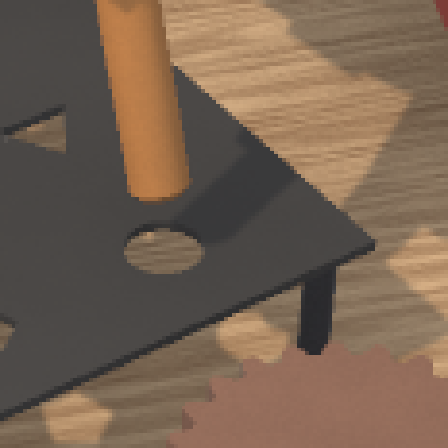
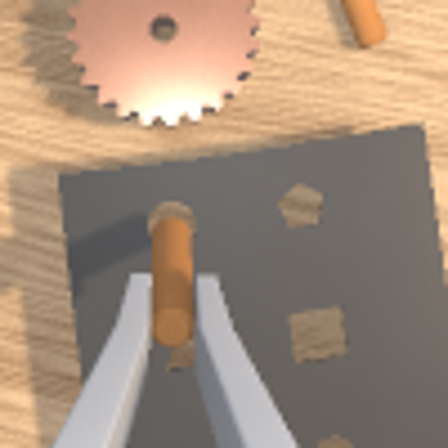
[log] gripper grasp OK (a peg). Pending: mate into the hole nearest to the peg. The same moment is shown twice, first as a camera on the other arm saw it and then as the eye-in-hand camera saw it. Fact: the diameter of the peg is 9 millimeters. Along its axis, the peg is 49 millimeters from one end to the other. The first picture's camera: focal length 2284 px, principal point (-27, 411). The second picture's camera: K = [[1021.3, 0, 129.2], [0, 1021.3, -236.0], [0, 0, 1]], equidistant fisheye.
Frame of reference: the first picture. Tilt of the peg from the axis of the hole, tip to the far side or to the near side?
near side

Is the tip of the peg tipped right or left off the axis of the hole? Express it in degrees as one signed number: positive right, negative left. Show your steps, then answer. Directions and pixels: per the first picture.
Tip at (161, 193)
20 mm back along its center line: (138, 64)
If it were straight, that would be at (163, 82)
The difference has a component of 25.4 px left
At about 7.12 px/mm, that's 25.4 / 7.12 = 3.6 mm
Its tail end leans asin(3.6 / 20) = 10° that way, so its tip points right
Final answer: 10

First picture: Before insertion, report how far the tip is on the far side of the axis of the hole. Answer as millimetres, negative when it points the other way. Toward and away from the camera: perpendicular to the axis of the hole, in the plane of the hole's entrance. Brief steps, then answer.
Tip at (161, 193), hole at (163, 247)
Gap along the axis ≈ 9.4 mm
Pushed straight in, it lands at (160, 242)
Its miss has a component of 4.8 px to the far side
Scale that way ≈ 4.43 px/mm
Offset = 4.8 / 4.43 = 1.1 mm
Final answer: 1.1

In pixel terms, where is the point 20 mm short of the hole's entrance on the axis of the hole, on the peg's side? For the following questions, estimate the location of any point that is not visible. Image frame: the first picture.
(166, 141)

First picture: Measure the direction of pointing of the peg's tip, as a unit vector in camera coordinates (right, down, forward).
[0.20, 0.87, 0.44]

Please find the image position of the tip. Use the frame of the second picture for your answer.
(171, 232)

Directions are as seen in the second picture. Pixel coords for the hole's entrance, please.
(171, 224)

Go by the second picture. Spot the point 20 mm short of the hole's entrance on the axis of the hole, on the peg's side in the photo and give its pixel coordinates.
(170, 230)

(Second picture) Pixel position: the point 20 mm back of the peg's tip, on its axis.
(171, 268)

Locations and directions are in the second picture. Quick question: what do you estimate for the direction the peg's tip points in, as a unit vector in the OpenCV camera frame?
[0.03, 0.04, 1.00]

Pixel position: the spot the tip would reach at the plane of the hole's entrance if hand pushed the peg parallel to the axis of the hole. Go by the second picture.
(171, 229)

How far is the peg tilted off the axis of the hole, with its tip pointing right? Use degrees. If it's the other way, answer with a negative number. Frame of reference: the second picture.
-1
